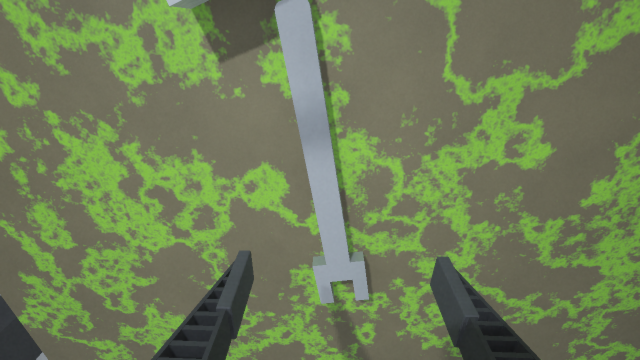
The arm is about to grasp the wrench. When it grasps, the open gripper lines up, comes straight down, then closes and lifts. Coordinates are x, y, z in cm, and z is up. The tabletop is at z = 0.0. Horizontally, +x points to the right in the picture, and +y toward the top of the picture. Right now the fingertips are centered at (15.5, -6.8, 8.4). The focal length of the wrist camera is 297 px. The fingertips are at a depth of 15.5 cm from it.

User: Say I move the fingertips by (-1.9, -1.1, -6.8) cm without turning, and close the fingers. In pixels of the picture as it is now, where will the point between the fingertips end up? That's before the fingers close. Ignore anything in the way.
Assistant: (312, 213)

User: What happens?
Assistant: The fingers miss it, and close on air.

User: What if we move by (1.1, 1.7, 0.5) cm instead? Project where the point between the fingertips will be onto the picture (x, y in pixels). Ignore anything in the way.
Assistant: (366, 248)

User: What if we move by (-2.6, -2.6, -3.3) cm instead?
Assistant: (300, 260)

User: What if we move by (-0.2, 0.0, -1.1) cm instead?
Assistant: (337, 254)

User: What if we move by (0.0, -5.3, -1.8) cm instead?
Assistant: (338, 309)

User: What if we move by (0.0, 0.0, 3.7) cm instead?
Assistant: (345, 331)

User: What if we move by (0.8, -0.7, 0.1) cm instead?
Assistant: (356, 279)

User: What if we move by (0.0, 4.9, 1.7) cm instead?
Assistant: (348, 205)

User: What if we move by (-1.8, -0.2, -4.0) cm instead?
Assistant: (311, 224)
